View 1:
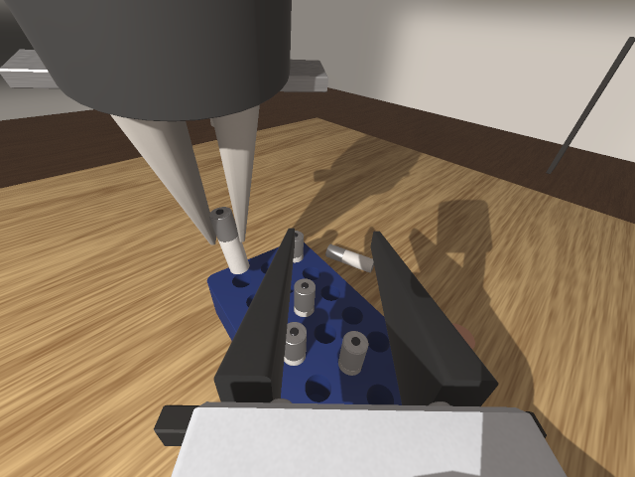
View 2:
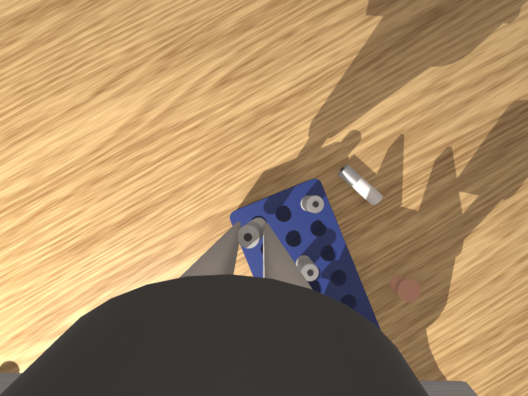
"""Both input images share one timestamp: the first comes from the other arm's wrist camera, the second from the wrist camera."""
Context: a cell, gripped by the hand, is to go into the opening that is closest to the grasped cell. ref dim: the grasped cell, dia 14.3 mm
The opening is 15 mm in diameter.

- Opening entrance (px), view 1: (242, 280)
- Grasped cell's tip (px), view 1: (240, 267)
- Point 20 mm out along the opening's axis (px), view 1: (238, 261)
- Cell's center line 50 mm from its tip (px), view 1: (220, 212)
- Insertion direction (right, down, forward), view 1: [-0.05, 0.78, 0.62]
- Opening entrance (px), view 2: (258, 223)
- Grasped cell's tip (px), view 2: (258, 226)
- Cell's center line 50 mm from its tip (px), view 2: (248, 236)
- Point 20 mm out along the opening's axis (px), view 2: (258, 227)
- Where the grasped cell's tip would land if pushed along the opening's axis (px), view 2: (258, 223)
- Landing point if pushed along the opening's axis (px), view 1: (242, 280)

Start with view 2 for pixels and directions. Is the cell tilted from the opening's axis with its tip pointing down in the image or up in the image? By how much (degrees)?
0°

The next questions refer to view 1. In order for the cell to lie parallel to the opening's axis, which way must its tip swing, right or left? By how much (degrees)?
Left, 7°

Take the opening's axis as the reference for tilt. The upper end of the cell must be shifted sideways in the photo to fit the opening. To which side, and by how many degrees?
Right, 7°
